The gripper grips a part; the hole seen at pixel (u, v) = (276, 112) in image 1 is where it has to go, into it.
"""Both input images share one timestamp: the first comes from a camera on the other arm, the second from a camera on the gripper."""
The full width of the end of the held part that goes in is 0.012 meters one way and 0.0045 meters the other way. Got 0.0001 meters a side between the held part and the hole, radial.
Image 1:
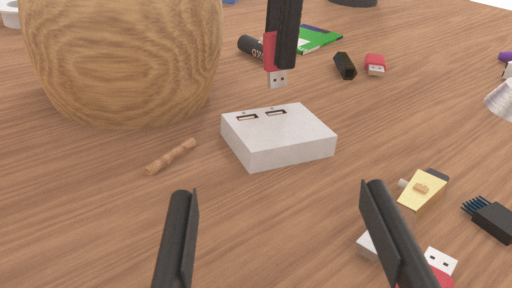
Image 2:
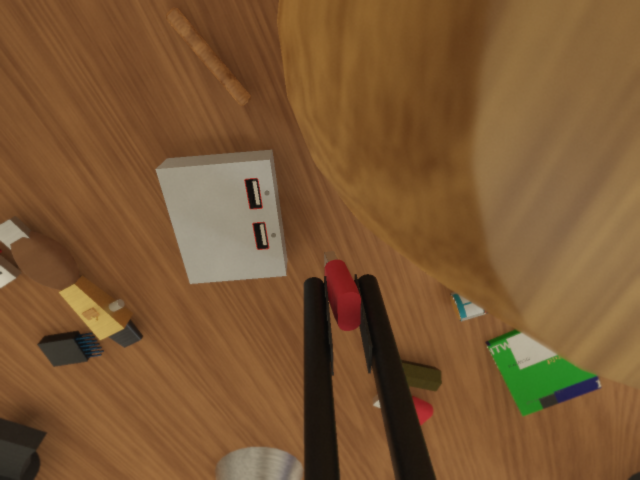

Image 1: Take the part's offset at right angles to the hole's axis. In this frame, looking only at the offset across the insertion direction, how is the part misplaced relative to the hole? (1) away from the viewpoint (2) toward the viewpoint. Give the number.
1
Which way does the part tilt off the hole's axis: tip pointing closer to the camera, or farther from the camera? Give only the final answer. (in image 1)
Closer
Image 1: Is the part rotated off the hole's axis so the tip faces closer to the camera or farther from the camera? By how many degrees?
Closer, 5°
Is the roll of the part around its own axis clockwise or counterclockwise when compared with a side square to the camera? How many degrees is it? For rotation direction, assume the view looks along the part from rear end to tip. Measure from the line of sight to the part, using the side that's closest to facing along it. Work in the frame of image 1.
Counterclockwise, 25°
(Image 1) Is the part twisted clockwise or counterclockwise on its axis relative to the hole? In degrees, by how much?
Clockwise, 2°
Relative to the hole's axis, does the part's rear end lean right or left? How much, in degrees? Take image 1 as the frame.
Left, 7°
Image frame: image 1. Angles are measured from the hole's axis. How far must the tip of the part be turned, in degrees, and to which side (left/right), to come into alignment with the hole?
7 degrees, left
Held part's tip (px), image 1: (277,87)
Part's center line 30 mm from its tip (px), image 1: (276,40)
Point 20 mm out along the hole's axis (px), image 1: (279,81)
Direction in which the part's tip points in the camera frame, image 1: [0.05, 0.89, 0.45]
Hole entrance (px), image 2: (261,236)
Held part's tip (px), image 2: (329,263)
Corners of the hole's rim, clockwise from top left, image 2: (252,223), (264,222), (268,248), (257,249)
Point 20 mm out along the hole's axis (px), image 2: (255,262)
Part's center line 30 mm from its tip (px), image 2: (346,303)
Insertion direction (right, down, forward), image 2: [-0.04, -0.49, 0.87]
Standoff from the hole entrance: 3 mm
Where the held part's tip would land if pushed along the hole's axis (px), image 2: (329,260)
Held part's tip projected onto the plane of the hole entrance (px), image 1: (277,90)
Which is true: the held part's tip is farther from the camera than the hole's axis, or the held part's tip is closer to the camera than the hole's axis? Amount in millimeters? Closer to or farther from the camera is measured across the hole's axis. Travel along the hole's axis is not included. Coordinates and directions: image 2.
Farther, 11 mm
